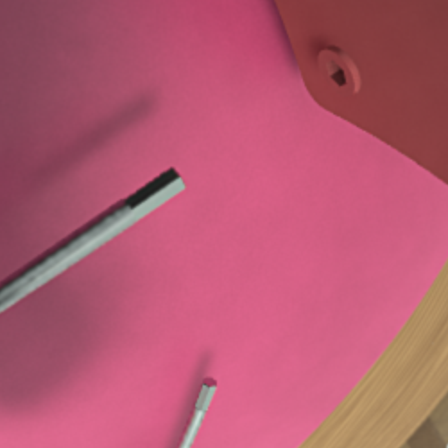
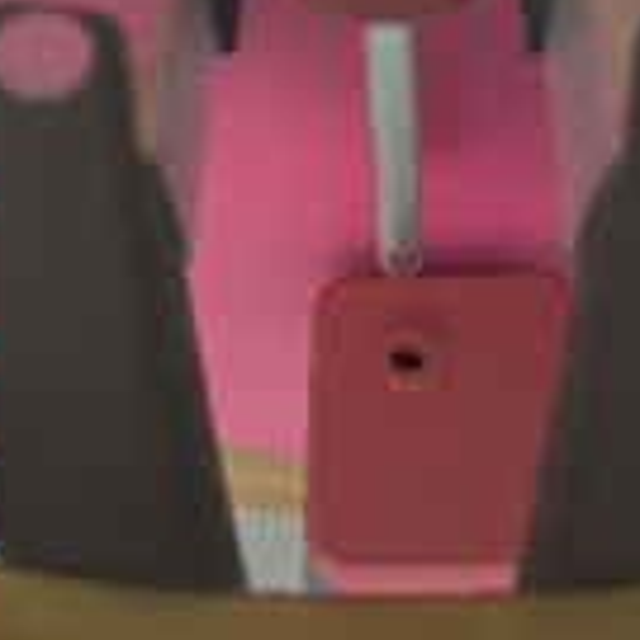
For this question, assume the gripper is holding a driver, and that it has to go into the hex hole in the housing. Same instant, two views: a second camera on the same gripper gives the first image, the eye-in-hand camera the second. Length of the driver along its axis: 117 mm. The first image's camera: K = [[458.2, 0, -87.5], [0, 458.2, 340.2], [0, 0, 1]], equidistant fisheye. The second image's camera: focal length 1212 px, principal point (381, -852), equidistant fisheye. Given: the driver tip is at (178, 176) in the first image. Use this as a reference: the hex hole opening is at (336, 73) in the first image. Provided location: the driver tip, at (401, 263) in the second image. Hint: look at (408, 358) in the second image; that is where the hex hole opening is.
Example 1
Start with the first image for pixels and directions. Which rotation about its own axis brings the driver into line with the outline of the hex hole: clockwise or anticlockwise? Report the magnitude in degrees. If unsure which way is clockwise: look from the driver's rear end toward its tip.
Can't tell exactly from this view: probably between 6° clockwise and 24° anticlockwise. I'd look again from closer, or from another side.
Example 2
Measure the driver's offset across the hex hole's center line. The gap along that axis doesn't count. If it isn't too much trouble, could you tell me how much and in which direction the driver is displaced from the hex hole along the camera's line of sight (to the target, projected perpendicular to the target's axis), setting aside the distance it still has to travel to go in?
2.1 mm away from the camera
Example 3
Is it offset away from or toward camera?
Away
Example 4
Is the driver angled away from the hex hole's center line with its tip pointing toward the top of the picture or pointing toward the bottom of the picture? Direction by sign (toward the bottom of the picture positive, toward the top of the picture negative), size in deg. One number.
-1
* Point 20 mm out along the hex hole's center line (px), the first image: (259, 123)
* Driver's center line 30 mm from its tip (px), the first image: (30, 276)
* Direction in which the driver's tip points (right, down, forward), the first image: [0.74, -0.50, -0.45]
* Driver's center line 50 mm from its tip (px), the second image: (392, 62)
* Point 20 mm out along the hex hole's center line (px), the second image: (411, 318)
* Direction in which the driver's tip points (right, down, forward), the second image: [0.03, 0.96, 0.29]
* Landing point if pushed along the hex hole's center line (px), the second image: (398, 347)
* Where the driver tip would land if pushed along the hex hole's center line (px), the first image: (331, 77)
